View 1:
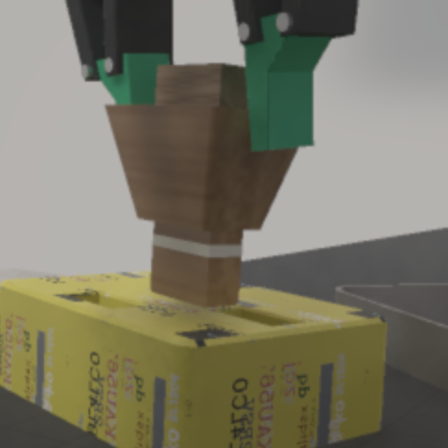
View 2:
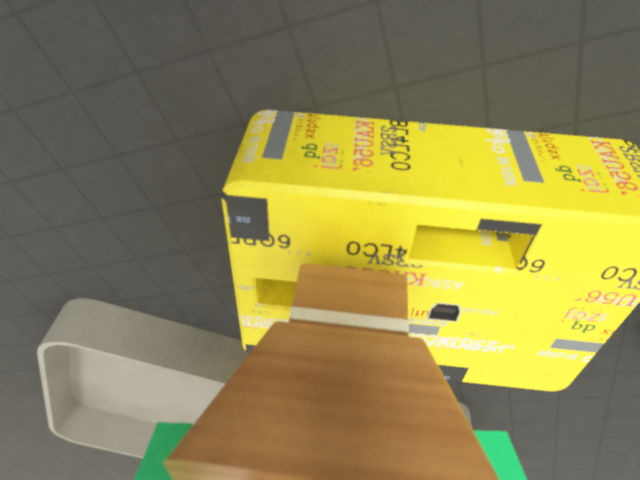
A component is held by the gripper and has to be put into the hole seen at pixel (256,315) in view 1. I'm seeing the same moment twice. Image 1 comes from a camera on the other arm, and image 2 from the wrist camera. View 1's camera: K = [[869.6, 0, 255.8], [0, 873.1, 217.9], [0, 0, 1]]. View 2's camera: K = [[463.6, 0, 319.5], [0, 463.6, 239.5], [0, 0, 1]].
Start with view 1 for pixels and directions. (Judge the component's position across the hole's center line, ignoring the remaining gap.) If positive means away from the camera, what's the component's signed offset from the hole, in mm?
+2 mm

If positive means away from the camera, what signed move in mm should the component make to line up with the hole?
-2 mm

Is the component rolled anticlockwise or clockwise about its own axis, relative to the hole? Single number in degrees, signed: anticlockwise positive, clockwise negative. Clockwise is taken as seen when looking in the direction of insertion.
0

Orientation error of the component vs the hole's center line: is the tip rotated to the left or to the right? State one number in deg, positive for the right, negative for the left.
-1

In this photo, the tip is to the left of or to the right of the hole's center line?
left

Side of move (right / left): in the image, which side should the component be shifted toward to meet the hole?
Right

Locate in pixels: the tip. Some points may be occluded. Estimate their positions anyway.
(192, 298)

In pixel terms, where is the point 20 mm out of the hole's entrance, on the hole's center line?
(259, 249)

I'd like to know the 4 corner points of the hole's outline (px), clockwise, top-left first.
(210, 309), (241, 306), (304, 321), (272, 325)

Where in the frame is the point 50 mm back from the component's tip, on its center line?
(203, 132)

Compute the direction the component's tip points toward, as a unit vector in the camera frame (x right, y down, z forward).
[-0.07, 0.99, 0.08]

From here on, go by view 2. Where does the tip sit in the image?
(351, 282)

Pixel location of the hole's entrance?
(302, 297)

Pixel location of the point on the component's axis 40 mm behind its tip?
(338, 427)

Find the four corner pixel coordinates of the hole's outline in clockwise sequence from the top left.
(254, 279), (351, 289), (348, 315), (256, 305)

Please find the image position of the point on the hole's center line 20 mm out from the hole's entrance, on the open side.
(293, 355)

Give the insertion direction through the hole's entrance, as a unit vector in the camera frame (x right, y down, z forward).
[0.10, -0.70, 0.71]

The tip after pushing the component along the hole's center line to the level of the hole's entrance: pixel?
(352, 272)

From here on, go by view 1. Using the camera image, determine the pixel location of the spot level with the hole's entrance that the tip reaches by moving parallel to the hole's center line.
(192, 311)
